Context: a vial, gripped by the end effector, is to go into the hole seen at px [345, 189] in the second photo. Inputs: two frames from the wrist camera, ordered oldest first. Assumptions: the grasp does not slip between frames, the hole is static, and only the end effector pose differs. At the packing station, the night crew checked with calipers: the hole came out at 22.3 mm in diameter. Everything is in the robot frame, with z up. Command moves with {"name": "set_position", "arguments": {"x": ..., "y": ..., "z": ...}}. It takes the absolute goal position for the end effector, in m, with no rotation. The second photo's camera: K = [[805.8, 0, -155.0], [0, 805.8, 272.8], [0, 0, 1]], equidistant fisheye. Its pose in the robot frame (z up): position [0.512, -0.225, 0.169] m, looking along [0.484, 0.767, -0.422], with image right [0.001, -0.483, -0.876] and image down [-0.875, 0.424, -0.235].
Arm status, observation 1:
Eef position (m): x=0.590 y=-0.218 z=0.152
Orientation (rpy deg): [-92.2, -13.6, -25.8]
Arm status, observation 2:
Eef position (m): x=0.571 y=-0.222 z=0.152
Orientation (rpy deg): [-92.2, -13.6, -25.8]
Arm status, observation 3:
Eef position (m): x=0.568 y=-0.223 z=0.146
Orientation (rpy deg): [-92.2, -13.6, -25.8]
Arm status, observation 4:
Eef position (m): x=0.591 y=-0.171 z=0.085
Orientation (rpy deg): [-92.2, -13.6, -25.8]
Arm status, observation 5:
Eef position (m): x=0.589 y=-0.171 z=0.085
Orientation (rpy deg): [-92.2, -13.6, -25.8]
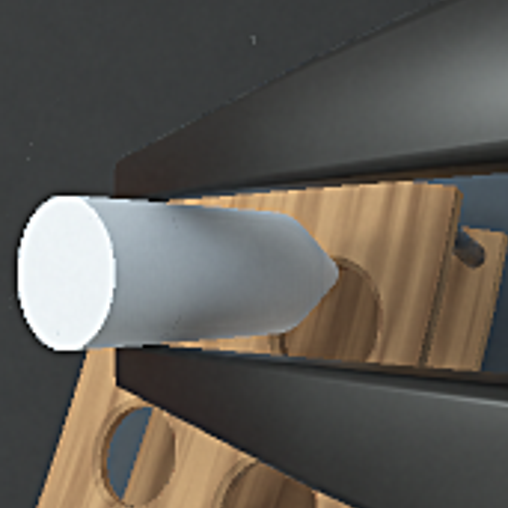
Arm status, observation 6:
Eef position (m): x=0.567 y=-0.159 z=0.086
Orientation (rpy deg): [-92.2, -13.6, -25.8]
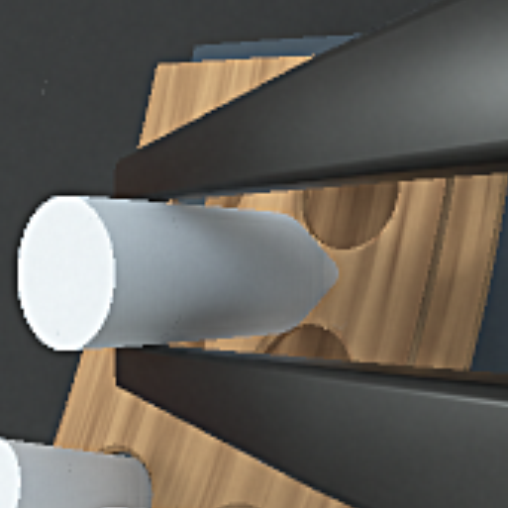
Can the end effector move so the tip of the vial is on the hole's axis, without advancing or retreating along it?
{"name": "set_position", "arguments": {"x": 0.582, "y": -0.167, "z": 0.086}}
